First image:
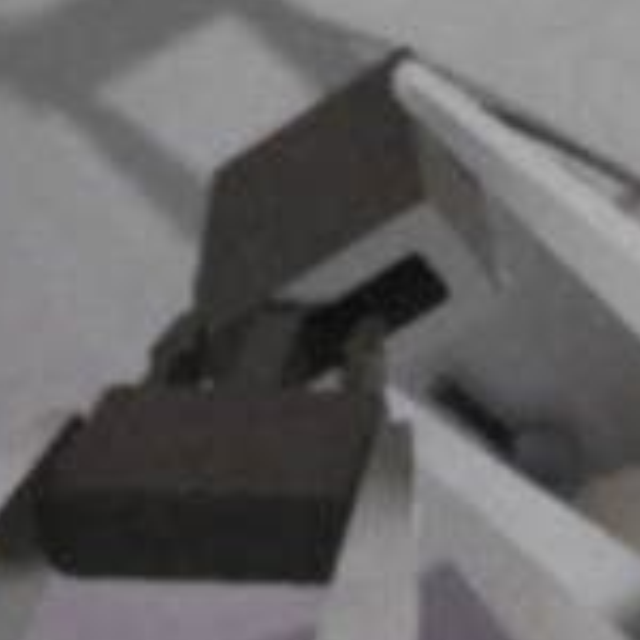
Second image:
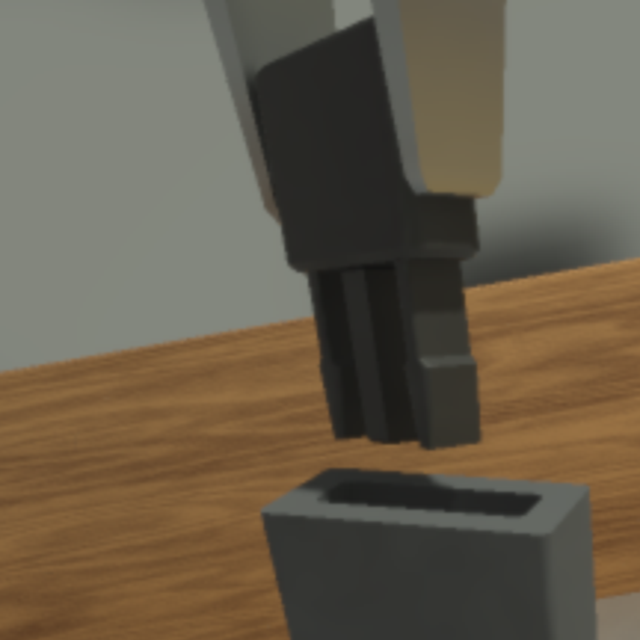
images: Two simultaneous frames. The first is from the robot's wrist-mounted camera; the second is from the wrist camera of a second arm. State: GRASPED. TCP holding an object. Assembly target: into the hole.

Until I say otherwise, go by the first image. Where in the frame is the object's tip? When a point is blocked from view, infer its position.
[284, 341]
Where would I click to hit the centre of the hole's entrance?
[344, 328]
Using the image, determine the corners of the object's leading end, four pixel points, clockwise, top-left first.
[180, 310], [383, 316], [385, 371], [187, 366]
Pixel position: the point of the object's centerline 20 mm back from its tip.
[249, 424]
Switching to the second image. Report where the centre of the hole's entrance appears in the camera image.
[429, 498]
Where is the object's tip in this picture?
[404, 440]
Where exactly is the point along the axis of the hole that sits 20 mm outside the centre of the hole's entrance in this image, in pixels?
[406, 329]
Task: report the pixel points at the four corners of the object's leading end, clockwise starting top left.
[332, 439], [383, 432], [483, 442], [430, 450]
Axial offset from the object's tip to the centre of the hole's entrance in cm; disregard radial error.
0.53 cm
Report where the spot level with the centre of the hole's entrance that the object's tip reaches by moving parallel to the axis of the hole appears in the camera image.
[410, 481]
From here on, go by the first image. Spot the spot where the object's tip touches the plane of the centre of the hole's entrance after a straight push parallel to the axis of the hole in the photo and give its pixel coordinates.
[285, 318]
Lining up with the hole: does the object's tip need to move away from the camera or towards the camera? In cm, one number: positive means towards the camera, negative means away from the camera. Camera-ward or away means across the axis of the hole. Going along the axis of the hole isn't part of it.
-0.12
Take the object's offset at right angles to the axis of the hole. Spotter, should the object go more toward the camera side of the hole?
No
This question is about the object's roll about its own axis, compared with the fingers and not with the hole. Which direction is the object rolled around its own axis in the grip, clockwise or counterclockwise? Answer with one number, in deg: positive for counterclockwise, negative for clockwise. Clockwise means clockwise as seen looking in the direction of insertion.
0
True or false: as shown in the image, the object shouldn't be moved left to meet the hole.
True
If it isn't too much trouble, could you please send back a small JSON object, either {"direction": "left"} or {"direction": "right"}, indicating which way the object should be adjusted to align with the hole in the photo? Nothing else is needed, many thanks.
{"direction": "right"}
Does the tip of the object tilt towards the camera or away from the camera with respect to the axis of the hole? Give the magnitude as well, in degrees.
5° away
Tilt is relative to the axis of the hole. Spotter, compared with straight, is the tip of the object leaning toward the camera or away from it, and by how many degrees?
Away from the camera, 5°
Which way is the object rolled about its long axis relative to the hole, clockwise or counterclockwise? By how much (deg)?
33° clockwise
